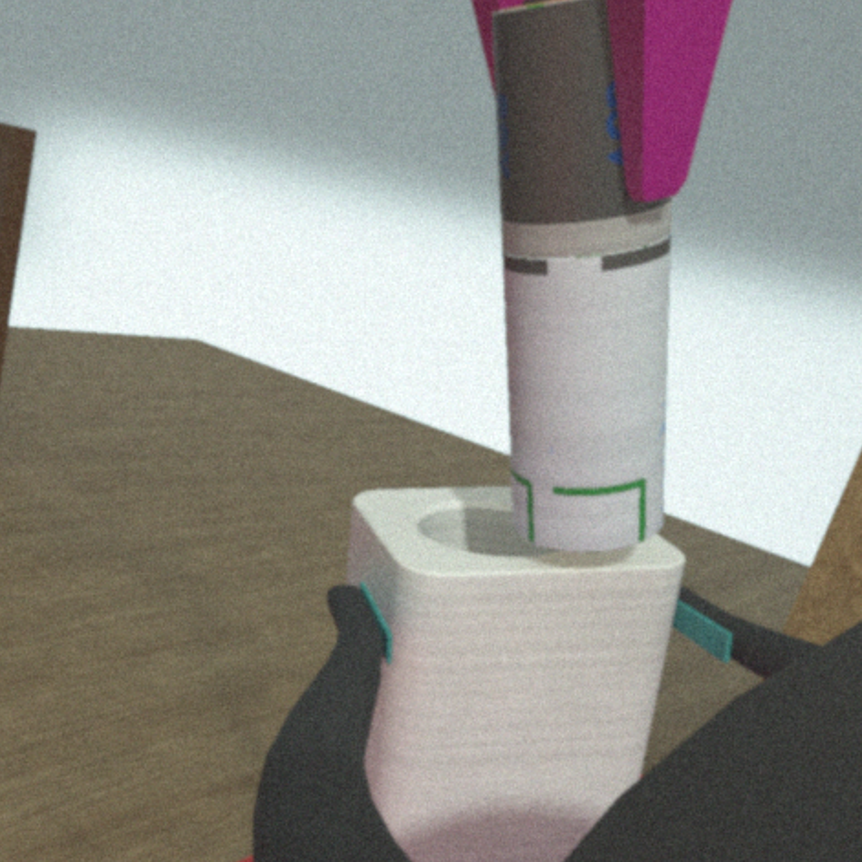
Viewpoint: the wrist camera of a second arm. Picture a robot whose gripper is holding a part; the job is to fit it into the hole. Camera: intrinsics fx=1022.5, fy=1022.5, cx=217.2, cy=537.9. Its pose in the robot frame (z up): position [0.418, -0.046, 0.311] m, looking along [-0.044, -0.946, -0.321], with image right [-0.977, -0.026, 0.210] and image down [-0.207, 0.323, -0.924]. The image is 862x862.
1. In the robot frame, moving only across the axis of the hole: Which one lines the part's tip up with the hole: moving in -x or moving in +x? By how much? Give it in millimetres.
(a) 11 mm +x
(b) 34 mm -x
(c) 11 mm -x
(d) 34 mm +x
a
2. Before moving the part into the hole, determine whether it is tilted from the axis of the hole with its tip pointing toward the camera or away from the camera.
away
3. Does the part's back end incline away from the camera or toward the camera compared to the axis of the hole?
toward
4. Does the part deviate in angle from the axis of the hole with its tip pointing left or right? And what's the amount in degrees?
right, 9°
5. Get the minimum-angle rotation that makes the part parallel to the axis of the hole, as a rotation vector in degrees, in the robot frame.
[3, -10, 0]
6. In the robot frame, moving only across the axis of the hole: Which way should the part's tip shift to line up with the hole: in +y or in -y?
-y
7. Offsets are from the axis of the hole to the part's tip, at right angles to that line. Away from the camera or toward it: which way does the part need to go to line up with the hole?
away
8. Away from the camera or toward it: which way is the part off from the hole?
toward
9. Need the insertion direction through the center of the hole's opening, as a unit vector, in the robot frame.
[-0.19, -0.06, -0.98]
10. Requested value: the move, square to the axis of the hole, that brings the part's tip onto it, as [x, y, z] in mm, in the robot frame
[10.8, -11.9, -1.4]
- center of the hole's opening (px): (490, 526)
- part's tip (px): (586, 521)
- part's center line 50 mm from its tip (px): (583, 169)
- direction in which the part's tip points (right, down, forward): [0.16, 0.90, 0.42]
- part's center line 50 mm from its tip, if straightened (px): (646, 163)
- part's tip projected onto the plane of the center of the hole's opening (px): (580, 557)
